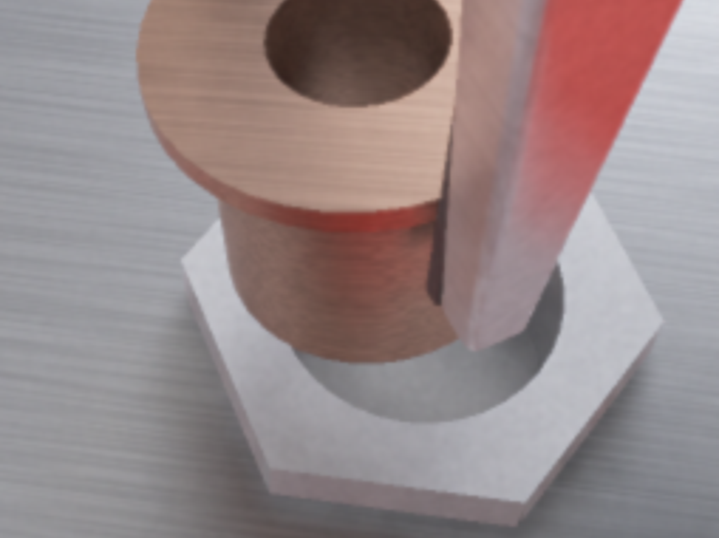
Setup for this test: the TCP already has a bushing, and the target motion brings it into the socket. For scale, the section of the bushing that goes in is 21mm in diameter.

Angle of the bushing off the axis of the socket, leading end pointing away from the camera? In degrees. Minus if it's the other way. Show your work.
If it were straight, the bushing would be seen about 29° from end-on
It's seen about 38° from end-on
Its back end leans 38 - 29 = 9° farther from the camera, so its leading end points closer to the camera
Answer: -9

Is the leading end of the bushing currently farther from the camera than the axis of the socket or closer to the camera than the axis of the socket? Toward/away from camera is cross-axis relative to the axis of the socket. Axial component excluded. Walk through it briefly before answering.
Leading end at (370, 244), socket at (420, 290)
Gap along the axis ≈ 11.2 mm
Pushed straight in, it lands at (363, 313)
Its miss has a component of 30.3 px closer to the camera
Scale that way ≈ 11.28 px/mm
Offset = 30.3 / 11.28 = 2.7 mm
Answer: Closer

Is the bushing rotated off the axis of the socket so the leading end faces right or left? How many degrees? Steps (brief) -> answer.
Leading end at (370, 244)
20 mm back along its center line: (358, 53)
If it were straight, that would be at (384, 91)
The difference has a component of 30.9 px left
At about 15.74 px/mm, that's 30.9 / 15.74 = 2.0 mm
Its back end leans asin(2.0 / 20) = 6° that way, so its leading end points right
Answer: Right, 6 deg

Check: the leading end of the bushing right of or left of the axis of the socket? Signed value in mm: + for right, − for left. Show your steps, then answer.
Leading end at (370, 244), socket at (420, 290)
Gap along the axis ≈ 11.2 mm
Pushed straight in, it lands at (363, 313)
Its miss has a component of 52.8 px left
Scale that way ≈ 12.72 px/mm
Offset = 52.8 / 12.72 = 4.2 mm
Answer: -4.2
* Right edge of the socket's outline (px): (564, 307)
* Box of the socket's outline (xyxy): [275, 167, 564, 423]
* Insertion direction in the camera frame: [0.01, 0.47, 0.88]
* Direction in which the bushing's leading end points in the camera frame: [0.08, 0.60, 0.79]
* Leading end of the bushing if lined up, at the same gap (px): (430, 219)
